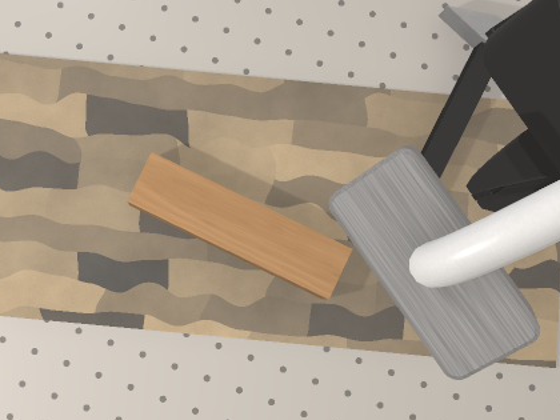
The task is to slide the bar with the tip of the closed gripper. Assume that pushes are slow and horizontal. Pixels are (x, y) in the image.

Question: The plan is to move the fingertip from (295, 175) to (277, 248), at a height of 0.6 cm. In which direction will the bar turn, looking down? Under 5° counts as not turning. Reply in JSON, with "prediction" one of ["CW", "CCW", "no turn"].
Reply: {"prediction": "CW"}
